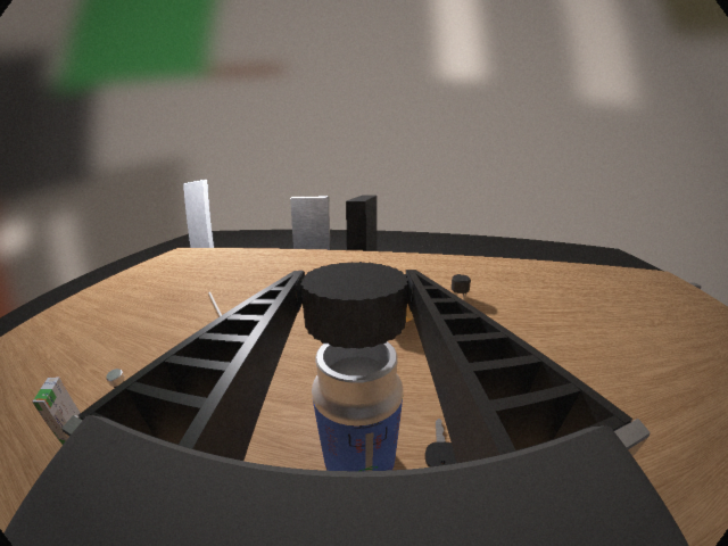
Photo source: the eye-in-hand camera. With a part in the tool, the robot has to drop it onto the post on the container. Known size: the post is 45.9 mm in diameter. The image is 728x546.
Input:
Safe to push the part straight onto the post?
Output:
Yes. It's lined up and straight, so slide it straight on.
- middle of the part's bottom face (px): (355, 320)
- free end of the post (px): (356, 354)
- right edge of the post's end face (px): (395, 353)
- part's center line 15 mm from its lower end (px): (354, 293)
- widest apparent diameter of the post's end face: 79 px
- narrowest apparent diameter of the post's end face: 46 px
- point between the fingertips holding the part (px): (354, 282)
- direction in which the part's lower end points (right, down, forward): [0.00, 0.94, 0.33]
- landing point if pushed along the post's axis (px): (356, 354)
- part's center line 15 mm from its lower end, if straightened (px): (354, 293)
